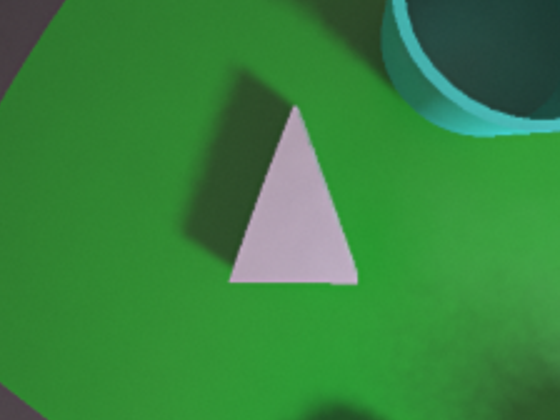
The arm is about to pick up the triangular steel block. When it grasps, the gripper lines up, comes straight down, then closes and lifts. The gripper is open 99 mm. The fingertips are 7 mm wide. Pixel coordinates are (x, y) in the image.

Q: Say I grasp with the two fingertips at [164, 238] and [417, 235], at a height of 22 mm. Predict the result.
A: The fingers miss it, and close on air.
